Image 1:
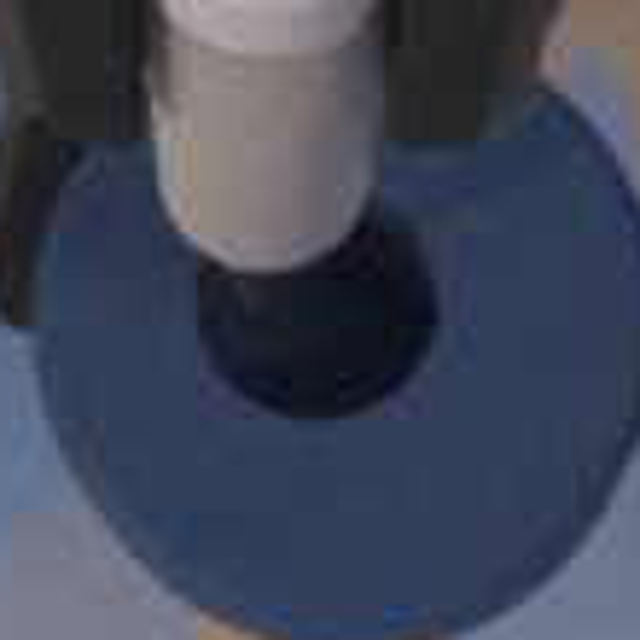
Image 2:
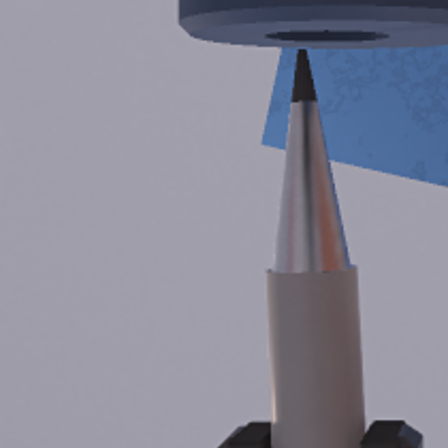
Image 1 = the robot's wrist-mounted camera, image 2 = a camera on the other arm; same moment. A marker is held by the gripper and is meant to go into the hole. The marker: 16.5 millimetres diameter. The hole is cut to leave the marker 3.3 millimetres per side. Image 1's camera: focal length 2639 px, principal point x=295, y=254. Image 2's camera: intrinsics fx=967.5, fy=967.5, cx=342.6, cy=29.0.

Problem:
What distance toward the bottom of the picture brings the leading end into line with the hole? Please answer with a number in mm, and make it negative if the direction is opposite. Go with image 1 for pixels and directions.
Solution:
-0.6

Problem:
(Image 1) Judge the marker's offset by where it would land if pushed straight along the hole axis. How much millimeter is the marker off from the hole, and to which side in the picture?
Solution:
4.9 mm to the left

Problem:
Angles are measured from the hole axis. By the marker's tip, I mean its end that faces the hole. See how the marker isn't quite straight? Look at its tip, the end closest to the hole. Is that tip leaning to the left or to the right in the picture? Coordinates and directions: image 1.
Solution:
Left

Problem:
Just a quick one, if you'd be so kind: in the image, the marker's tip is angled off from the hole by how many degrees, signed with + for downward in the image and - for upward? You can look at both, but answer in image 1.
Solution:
+3°

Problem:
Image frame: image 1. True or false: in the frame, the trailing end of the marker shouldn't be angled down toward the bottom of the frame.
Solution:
False

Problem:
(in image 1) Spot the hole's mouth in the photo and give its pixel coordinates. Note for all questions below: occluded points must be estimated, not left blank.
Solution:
x=316, y=299

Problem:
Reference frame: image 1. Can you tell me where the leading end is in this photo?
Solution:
x=263, y=301

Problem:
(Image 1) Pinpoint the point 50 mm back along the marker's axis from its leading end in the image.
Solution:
x=264, y=125

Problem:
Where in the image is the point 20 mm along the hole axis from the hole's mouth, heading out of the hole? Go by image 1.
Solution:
x=308, y=249

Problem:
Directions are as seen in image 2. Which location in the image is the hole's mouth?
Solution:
x=327, y=36

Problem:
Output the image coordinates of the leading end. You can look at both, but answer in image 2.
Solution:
x=302, y=49

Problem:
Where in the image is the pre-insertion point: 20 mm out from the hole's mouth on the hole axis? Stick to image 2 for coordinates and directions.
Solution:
x=327, y=146

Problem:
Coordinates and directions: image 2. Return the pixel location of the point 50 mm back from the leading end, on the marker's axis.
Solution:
x=314, y=330

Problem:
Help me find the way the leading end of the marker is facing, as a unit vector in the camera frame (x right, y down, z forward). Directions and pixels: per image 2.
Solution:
[-0.05, -0.99, 0.16]

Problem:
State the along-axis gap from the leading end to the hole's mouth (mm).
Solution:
2.2 mm

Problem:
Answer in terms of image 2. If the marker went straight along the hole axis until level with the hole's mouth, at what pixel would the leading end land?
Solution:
x=302, y=37

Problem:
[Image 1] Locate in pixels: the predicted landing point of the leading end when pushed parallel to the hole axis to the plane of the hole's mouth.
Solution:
x=264, y=306

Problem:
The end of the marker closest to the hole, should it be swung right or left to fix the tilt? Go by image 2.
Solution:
It should be swung right.

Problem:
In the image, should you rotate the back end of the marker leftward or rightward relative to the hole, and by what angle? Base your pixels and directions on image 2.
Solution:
Leftward, 3°
